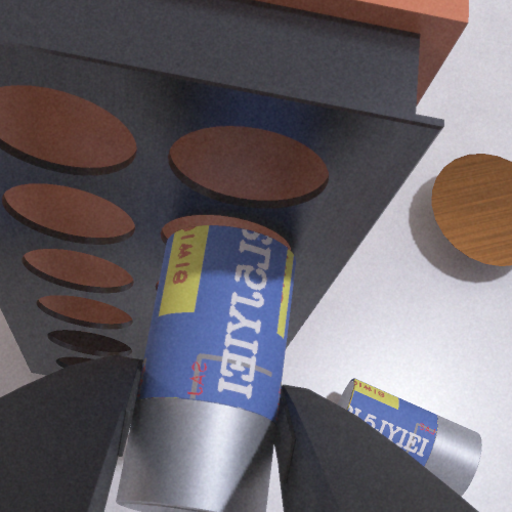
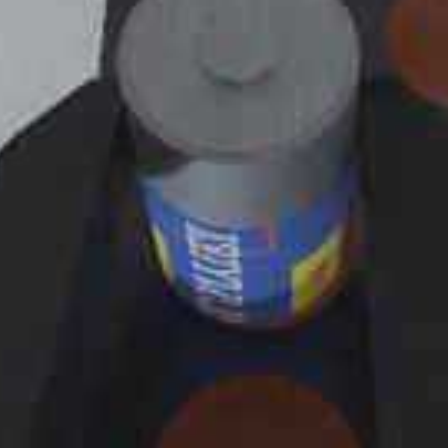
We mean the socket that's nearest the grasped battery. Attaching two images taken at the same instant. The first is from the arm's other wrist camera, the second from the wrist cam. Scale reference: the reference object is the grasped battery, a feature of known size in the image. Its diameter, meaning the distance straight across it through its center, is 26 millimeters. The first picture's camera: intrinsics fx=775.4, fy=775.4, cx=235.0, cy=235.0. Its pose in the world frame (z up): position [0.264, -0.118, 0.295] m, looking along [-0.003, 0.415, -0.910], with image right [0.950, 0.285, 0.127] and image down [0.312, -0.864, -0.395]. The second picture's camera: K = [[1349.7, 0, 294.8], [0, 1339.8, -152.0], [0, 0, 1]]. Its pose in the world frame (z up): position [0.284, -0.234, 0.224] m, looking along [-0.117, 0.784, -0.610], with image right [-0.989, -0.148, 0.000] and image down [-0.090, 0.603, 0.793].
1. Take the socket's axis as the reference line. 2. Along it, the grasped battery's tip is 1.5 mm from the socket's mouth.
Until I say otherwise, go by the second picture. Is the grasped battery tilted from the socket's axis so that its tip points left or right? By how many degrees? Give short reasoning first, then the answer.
Tip at (251, 229)
50 mm back along its center line: (238, 51)
If it were straight, that would be at (238, 51)
The difference has a component of 0.0 px left
At about 9.34 px/mm, that's 0.0 / 9.34 = 0.0 mm
Its tail end leans asin(0.0 / 50) = 0° that way
=> 0°
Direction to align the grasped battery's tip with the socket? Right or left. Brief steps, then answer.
Tip at (251, 229), socket at (261, 233)
Gap along the axis ≈ 1.5 mm
Pushed straight in, it lands at (251, 233)
Its miss has a component of 10.0 px left
Scale that way ≈ 7.29 px/mm
Offset = 10.0 / 7.29 = 1.4 mm
=> right
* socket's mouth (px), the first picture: (225, 245)
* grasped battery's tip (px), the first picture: (231, 252)
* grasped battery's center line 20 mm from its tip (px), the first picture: (216, 349)
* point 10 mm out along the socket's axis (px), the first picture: (218, 291)
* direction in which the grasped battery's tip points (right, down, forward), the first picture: [0.14, -0.90, 0.41]
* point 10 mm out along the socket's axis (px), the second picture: (259, 204)
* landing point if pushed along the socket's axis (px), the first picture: (232, 246)
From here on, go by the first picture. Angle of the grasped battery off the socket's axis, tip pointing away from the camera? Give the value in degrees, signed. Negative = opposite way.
0
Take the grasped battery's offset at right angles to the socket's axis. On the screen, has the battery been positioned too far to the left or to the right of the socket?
It has been positioned too far to the right.
